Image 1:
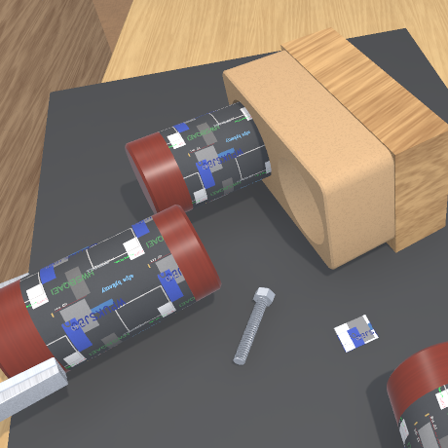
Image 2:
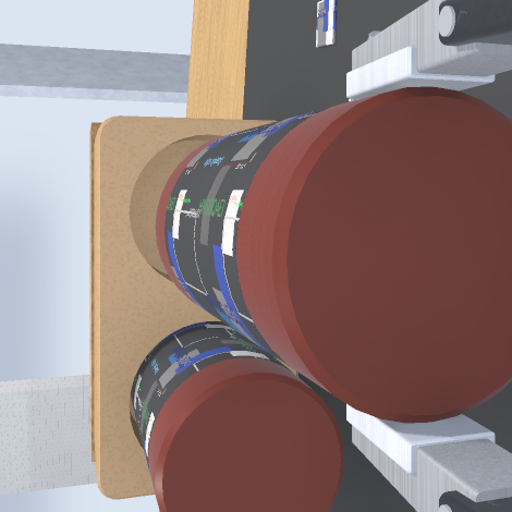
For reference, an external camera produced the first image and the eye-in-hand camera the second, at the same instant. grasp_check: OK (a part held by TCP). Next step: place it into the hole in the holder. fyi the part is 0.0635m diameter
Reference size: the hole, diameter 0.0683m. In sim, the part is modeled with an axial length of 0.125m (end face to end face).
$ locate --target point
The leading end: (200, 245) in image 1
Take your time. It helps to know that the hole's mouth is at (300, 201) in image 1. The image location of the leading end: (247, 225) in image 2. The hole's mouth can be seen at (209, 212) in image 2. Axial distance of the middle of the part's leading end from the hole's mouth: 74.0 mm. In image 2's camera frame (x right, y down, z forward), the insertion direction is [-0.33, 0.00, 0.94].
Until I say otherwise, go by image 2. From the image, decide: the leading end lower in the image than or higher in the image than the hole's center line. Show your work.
Leading end at (247, 225), hole at (209, 212)
Gap along the axis ≈ 74.0 mm
Pushed straight in, it lands at (211, 217)
Its miss has a component of 5.4 px down in the image
Scale that way ≈ 2.27 px/mm
Offset = 5.4 / 2.27 = 2.4 mm
Answer: Lower
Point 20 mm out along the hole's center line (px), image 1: (274, 213)
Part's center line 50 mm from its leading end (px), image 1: (127, 282)
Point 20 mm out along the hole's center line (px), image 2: (217, 213)
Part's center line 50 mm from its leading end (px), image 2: (298, 233)
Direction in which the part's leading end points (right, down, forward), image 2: [-0.39, 0.00, 0.92]
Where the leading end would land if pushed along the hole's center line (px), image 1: (298, 200)
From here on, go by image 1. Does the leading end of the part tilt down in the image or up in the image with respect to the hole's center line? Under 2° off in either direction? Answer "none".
Up
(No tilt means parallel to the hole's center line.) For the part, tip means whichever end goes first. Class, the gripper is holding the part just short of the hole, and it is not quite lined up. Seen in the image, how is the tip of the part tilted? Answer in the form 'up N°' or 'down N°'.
up 3°
